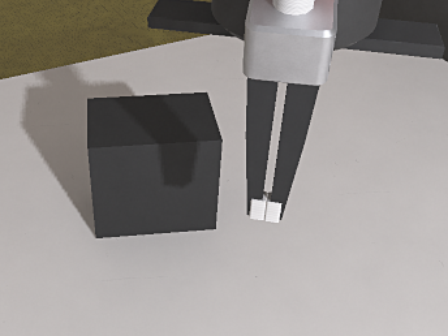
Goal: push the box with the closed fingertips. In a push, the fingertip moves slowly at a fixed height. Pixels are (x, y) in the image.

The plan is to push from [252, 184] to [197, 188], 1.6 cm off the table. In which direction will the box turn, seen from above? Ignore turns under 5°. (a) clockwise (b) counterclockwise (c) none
c
